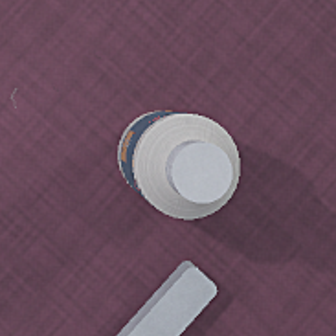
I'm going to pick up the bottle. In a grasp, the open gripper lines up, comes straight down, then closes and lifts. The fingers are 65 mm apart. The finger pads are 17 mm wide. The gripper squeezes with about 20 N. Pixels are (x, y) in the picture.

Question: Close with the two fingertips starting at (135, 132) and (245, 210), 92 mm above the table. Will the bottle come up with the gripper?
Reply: Yes
